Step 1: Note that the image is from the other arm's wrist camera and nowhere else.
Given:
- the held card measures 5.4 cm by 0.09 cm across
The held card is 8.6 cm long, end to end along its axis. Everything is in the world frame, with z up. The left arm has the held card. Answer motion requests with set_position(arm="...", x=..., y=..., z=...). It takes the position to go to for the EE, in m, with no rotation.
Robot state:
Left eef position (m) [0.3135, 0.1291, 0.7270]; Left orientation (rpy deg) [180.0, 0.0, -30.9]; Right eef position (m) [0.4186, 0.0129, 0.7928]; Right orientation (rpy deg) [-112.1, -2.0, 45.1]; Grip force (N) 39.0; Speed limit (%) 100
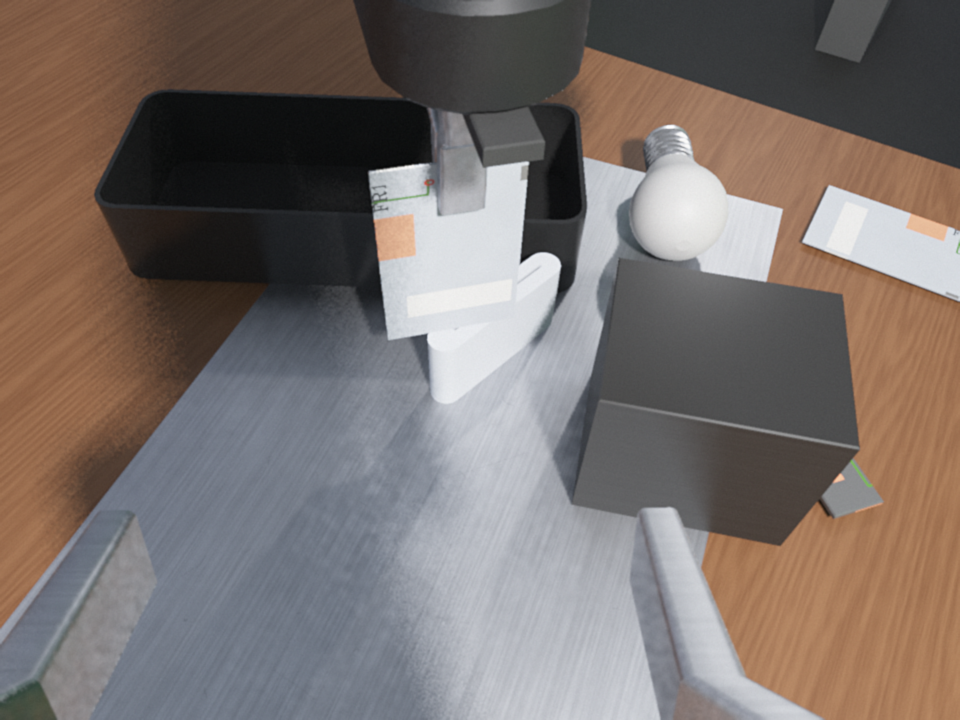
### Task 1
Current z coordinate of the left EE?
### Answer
0.7270 m
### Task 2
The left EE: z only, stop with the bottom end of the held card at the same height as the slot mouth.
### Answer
set_position(arm="left", x=0.3135, y=0.1291, z=0.7269)
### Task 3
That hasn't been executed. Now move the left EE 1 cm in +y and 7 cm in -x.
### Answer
set_position(arm="left", x=0.2435, y=0.1391, z=0.7270)
